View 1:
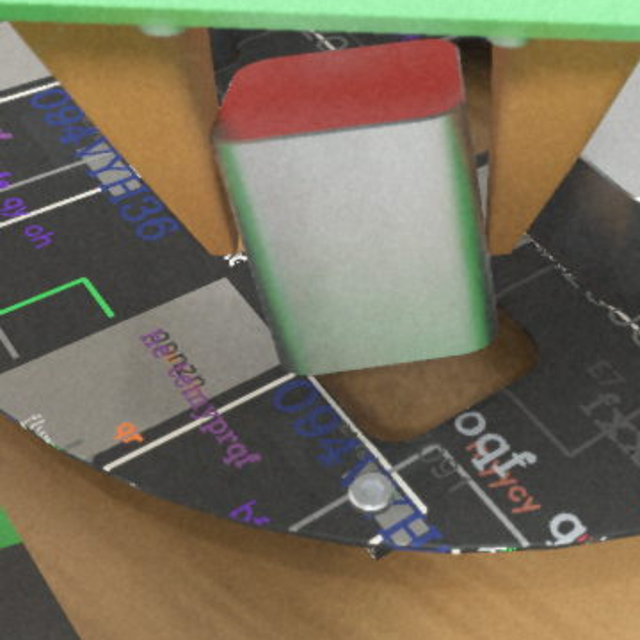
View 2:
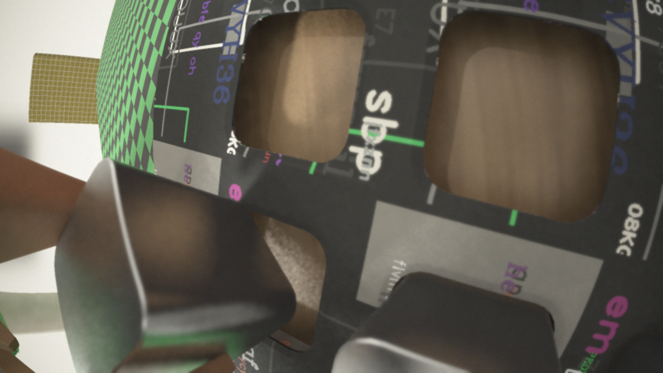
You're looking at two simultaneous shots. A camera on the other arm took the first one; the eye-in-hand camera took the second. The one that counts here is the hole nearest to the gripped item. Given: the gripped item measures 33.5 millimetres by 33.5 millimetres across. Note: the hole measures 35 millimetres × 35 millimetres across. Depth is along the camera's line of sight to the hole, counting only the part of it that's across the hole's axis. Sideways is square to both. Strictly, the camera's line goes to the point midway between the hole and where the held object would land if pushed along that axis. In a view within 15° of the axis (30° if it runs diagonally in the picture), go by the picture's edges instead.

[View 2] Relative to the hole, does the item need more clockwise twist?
No.
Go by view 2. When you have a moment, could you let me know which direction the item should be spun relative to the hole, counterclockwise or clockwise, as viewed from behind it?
Counterclockwise
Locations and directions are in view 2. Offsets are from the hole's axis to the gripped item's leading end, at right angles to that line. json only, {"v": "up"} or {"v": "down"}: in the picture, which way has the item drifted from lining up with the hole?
{"v": "up"}
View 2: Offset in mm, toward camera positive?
-3.1 mm
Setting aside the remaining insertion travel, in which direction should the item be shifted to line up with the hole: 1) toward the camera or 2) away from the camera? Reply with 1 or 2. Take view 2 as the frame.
1
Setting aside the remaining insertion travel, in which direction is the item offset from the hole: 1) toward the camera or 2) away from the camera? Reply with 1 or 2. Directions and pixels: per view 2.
2
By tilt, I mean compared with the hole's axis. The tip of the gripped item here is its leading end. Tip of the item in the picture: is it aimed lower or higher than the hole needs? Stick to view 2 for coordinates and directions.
lower
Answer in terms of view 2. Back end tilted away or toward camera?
toward
